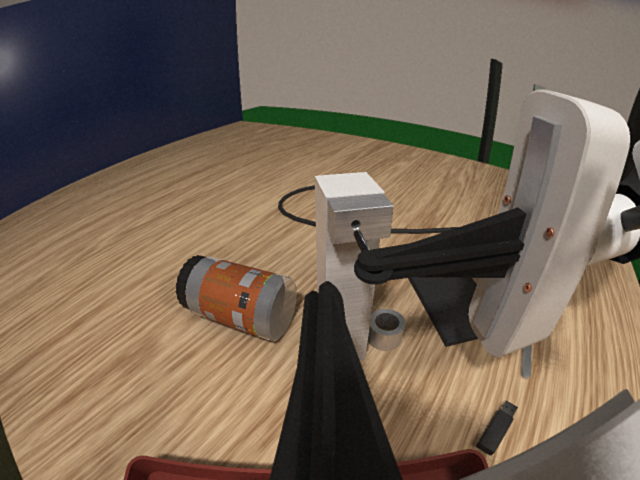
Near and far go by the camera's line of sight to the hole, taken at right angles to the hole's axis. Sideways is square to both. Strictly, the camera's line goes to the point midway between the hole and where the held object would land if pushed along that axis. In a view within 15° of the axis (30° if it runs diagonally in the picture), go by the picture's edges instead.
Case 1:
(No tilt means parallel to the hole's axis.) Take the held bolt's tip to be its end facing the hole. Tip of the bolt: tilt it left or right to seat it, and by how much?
Left by 3°

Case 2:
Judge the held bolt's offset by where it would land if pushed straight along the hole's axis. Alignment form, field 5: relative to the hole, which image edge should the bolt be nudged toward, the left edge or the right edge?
Right edge

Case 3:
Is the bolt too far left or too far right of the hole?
left

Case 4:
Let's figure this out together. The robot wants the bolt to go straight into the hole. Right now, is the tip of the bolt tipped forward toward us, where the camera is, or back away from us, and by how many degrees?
Forward toward us, 5 degrees.

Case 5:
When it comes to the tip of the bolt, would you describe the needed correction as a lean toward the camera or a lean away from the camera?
Away
